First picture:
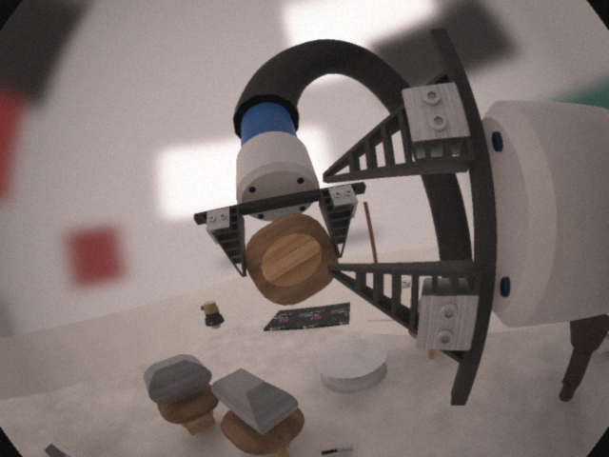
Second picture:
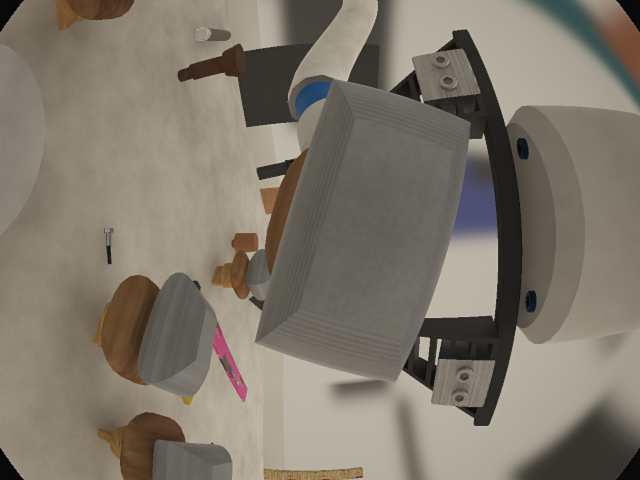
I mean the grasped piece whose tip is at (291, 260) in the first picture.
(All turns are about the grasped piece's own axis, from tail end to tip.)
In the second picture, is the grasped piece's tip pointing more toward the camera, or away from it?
Away
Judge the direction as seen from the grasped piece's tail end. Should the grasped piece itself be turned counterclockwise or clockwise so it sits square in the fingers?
Counterclockwise
